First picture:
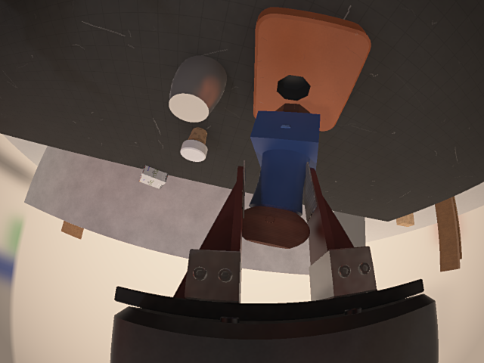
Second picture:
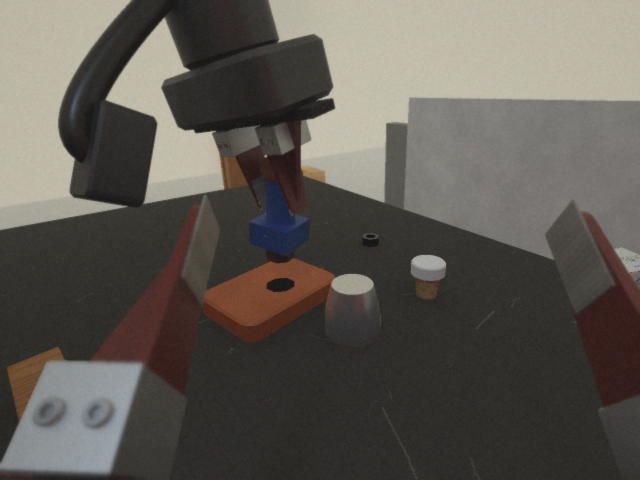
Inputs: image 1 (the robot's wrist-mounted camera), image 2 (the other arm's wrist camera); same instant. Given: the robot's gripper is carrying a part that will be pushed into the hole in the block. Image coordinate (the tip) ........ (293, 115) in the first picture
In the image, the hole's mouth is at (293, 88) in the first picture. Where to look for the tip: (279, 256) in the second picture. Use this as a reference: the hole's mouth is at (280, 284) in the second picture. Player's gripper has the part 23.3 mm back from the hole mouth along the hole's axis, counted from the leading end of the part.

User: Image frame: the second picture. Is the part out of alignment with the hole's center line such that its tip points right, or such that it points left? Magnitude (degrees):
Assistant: Left, 4.7°
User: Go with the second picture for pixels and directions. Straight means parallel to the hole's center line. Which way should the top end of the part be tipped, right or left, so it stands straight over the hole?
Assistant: It should be tipped left.
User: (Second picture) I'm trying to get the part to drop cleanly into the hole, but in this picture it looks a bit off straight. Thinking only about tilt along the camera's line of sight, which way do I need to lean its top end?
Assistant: Away from the camera
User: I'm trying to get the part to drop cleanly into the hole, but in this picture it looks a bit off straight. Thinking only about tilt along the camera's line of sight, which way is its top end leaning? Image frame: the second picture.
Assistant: Toward the camera
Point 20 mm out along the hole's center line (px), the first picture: (293, 109)
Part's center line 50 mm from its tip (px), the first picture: (278, 193)
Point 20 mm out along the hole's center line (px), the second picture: (278, 261)
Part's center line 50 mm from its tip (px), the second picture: (280, 193)
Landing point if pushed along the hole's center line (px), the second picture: (282, 283)
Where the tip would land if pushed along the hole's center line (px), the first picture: (293, 90)
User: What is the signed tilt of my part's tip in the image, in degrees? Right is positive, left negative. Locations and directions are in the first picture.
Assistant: 6.8°
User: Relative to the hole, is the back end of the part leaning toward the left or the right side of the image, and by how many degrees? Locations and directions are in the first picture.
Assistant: Toward the left side, 6.8 degrees
